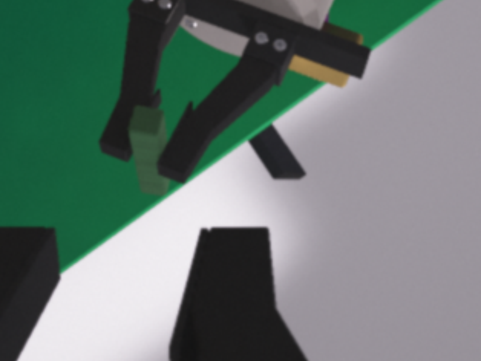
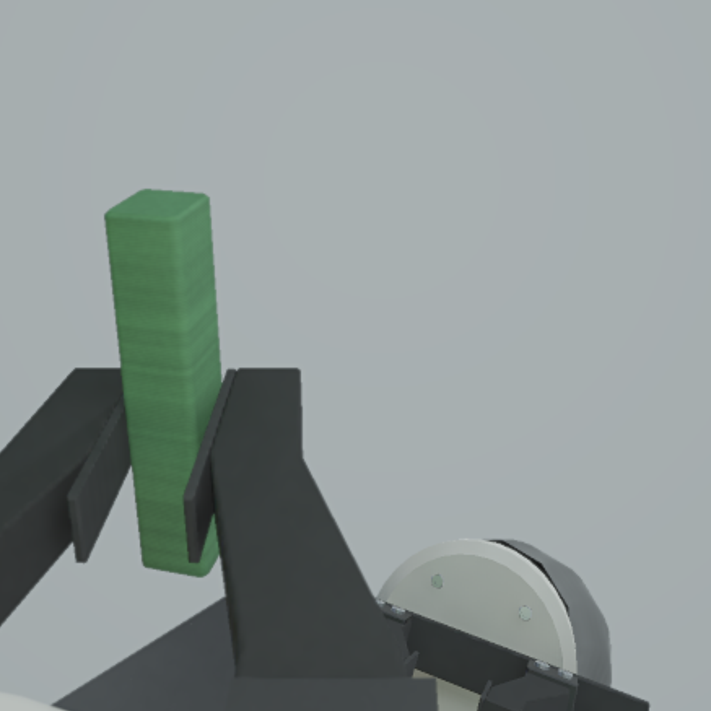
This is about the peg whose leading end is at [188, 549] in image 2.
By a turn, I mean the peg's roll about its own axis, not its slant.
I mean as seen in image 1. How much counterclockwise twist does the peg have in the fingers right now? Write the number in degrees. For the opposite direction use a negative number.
13

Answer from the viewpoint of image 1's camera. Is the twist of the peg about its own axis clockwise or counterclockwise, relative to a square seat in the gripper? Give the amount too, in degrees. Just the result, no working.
13° counterclockwise

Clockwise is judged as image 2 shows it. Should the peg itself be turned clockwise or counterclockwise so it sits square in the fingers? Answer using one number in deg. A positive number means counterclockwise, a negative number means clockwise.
13
